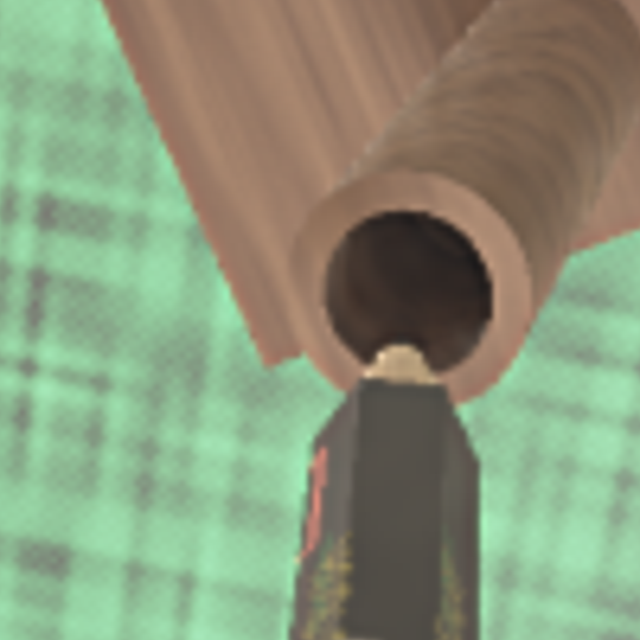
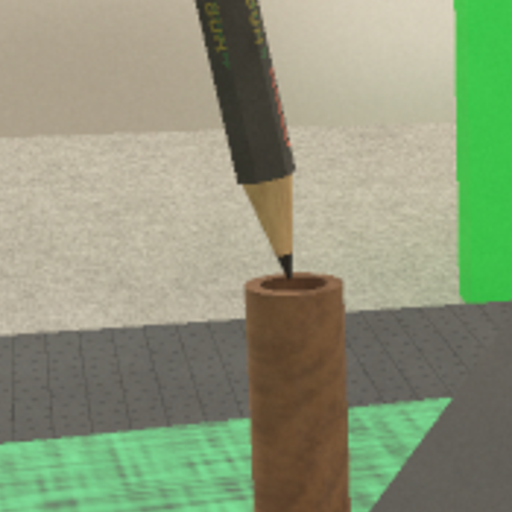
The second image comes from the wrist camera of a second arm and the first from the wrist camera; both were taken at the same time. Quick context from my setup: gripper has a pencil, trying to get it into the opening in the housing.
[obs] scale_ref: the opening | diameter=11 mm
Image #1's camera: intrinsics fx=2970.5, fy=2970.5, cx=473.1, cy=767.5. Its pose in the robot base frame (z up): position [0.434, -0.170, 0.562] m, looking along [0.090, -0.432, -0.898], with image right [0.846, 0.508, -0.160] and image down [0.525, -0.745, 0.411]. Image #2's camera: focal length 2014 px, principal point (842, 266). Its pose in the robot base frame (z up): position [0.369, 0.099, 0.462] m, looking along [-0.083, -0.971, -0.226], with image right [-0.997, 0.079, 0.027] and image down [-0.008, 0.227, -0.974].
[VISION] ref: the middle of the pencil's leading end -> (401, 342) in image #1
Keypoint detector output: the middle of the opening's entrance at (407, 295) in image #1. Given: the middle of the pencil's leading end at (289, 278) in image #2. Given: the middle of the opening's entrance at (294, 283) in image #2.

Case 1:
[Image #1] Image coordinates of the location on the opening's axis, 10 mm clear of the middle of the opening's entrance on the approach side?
(378, 339)
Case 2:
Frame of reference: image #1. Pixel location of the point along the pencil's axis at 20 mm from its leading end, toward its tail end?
(394, 466)
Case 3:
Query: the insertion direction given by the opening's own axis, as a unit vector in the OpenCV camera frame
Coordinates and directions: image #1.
[0.16, -0.41, 0.90]
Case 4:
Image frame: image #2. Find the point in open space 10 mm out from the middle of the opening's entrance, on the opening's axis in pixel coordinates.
(292, 224)
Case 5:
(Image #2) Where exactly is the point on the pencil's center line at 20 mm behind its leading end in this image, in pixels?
(263, 161)
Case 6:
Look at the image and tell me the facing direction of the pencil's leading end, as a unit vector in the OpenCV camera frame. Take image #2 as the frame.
[0.15, 0.96, 0.25]
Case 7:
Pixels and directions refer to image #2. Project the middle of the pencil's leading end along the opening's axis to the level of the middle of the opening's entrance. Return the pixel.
(290, 279)
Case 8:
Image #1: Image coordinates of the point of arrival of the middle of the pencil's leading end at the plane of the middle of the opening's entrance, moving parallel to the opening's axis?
(402, 340)
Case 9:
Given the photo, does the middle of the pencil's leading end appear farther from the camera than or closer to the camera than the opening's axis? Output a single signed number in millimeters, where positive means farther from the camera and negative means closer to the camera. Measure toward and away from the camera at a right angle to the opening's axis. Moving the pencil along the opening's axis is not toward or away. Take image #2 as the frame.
2.9
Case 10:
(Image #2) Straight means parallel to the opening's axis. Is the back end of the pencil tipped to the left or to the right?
left
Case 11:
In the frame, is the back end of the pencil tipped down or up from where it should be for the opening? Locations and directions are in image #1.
down
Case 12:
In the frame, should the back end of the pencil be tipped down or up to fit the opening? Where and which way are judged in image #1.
up
